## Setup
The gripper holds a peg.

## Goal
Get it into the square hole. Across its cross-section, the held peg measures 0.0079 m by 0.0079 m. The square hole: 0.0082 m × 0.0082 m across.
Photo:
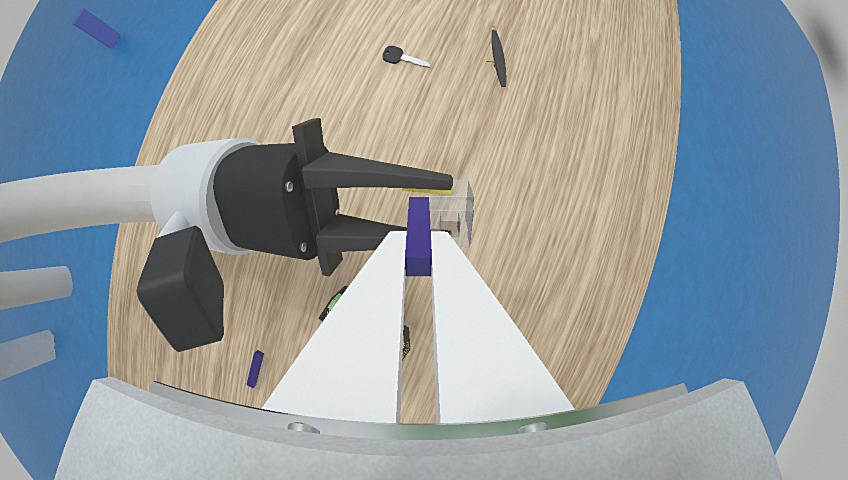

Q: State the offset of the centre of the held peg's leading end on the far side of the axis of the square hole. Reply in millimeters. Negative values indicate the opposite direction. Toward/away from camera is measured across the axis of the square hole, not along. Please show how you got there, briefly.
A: Tip at (419, 205), square hole at (450, 229)
Gap along the axis ≈ 0.2 mm
Pushed straight in, it lands at (419, 205)
Its miss has a component of 27.0 px towards the camera
Scale that way ≈ 2.1 px/mm
Offset = 27.0 / 2.1 = 12.9 mm
Final answer: -12.9
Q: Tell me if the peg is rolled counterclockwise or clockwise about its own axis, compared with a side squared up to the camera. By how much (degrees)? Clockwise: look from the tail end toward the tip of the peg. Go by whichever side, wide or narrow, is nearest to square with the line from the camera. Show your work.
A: Across its tip, its midline runs from (410, 205) to (427, 205)
Square to the camera, that would run from (410, 205) to (427, 205)
So it's rolled about 0°
Final answer: 0°
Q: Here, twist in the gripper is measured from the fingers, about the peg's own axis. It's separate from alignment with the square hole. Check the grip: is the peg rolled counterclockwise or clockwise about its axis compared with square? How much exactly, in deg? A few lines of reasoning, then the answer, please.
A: Across its tip, its midline runs from (410, 205) to (427, 205)
Square in the fingers, that would run from (410, 205) to (427, 205)
So it's rolled about 0°
Final answer: 0°
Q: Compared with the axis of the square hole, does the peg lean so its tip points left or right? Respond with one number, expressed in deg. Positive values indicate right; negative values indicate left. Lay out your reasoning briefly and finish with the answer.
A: Tip at (419, 205)
30 mm back along its center line: (418, 246)
If it were straight, that would be at (418, 246)
The difference has a component of 0.0 px left
At about 3.06 px/mm, that's 0.0 / 3.06 = 0.0 mm
Its tail end leans asin(0.0 / 30) = 0° that way
Final answer: 0
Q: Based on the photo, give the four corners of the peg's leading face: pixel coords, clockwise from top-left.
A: (410, 197), (427, 197), (427, 212), (410, 212)
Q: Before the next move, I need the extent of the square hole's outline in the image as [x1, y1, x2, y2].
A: [440, 221, 460, 237]
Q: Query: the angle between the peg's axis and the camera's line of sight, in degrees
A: 26°
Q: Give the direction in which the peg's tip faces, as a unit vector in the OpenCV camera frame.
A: [-0.01, -0.54, 0.84]
